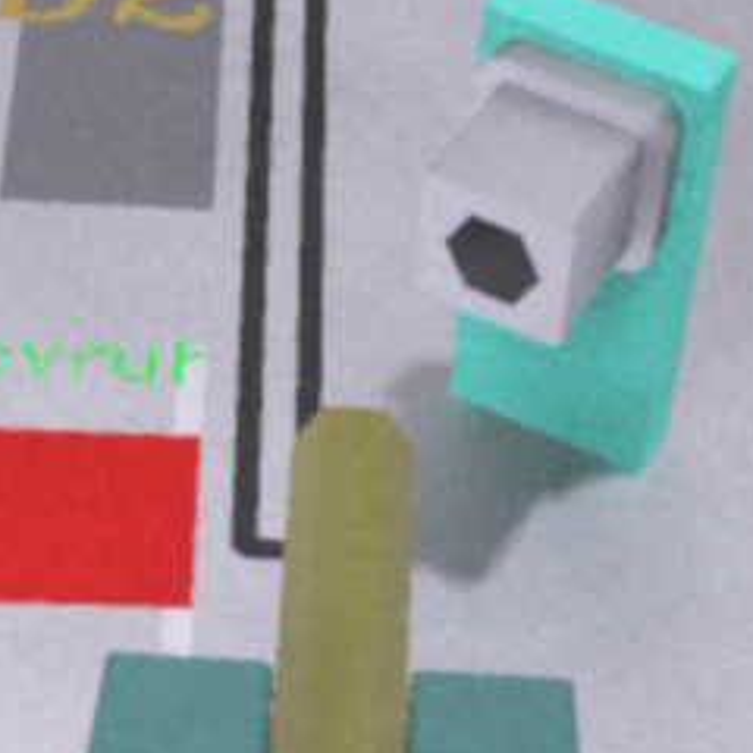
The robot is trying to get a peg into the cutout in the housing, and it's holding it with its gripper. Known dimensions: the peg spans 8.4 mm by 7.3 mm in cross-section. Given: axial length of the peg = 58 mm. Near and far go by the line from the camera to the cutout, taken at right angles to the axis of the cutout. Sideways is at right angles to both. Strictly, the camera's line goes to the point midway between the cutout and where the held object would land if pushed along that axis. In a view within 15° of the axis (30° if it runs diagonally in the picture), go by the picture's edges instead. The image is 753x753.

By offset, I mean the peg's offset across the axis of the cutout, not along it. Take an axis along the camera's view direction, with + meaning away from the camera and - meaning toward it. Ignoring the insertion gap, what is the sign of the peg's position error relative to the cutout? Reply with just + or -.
-
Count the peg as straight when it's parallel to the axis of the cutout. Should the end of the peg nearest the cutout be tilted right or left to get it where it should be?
right
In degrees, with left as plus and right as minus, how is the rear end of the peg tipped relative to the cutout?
-24°
